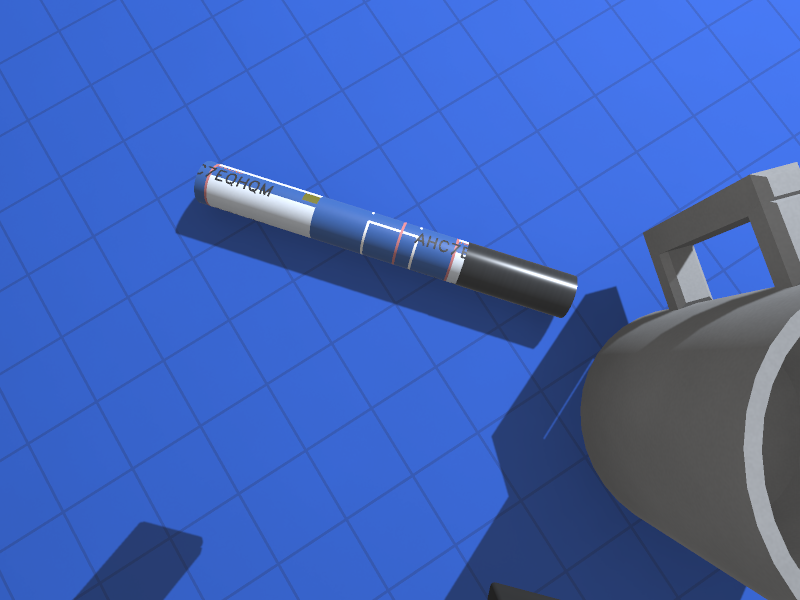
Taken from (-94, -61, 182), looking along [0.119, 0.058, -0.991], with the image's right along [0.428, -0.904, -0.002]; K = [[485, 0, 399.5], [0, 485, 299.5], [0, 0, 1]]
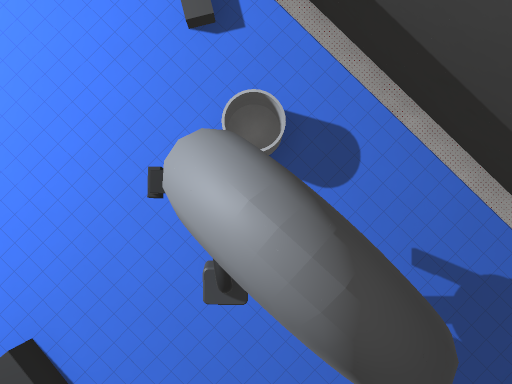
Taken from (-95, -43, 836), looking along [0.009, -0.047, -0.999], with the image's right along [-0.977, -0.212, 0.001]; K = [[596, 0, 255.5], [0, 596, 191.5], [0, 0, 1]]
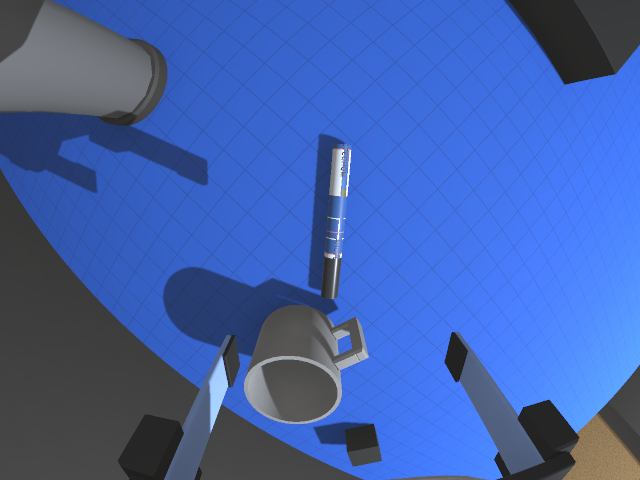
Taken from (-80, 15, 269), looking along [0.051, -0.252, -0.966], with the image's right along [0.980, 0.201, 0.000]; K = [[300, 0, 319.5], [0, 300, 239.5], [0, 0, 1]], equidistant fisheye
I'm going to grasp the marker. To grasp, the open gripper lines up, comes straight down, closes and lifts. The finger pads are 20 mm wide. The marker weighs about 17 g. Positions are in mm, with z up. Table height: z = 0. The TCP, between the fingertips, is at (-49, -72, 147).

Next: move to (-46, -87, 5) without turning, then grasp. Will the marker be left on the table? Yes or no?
No
